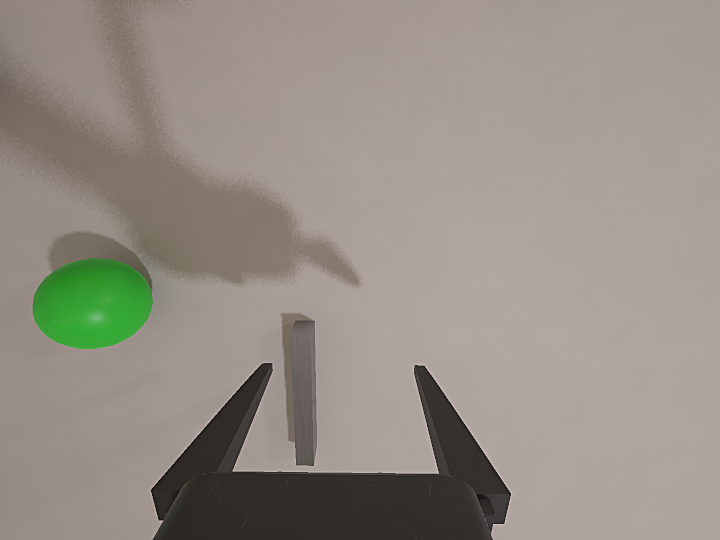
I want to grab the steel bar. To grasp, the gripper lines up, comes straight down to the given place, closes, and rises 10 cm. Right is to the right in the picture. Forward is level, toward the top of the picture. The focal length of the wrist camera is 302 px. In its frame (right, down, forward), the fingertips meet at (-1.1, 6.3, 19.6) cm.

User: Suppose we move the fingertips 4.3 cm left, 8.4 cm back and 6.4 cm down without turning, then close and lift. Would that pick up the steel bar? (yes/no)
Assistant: yes

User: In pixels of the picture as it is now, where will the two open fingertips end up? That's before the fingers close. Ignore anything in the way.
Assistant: (253, 402) and (351, 403)

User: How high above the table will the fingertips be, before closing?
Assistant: 2.1 cm

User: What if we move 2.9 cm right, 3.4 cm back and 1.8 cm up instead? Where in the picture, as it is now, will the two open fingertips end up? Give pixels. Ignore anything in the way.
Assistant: (315, 430) and (462, 431)

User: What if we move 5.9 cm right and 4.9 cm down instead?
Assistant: (362, 329) and (477, 331)
